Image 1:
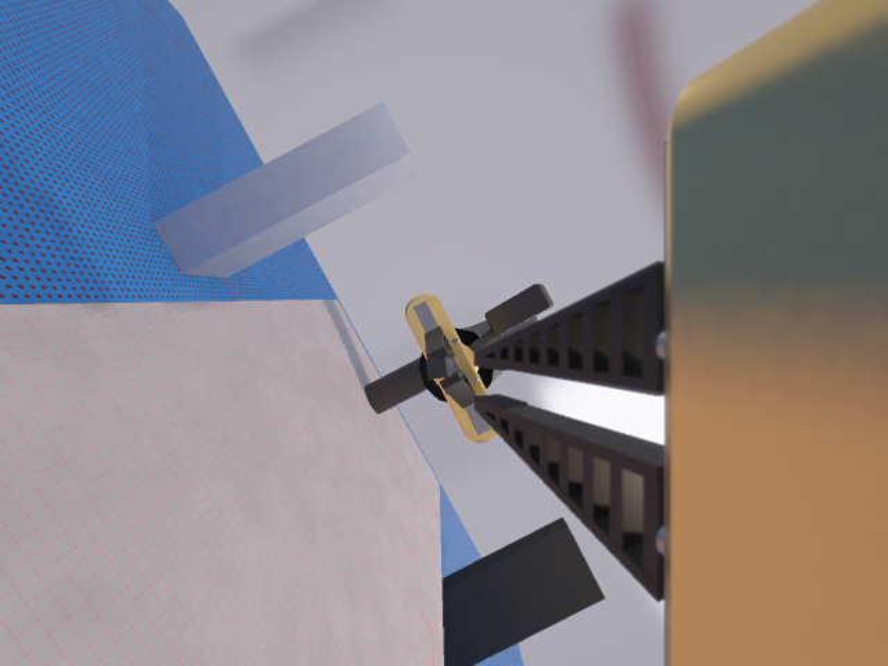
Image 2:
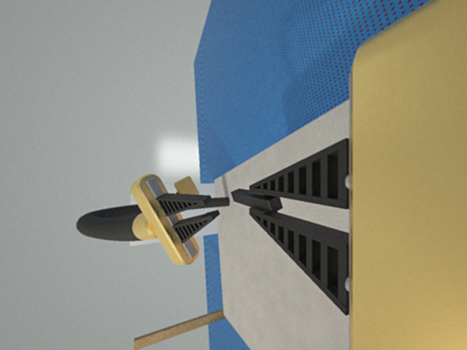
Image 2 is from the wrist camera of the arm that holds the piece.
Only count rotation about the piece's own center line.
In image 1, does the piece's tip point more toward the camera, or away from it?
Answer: Toward
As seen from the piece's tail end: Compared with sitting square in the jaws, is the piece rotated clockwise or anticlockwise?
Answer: Anticlockwise
